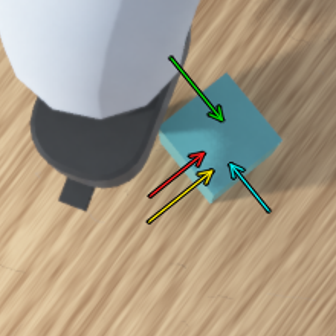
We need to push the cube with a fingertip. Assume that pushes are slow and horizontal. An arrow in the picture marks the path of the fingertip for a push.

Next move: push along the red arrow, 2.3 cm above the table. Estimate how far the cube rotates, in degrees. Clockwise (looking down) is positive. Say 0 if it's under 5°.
0
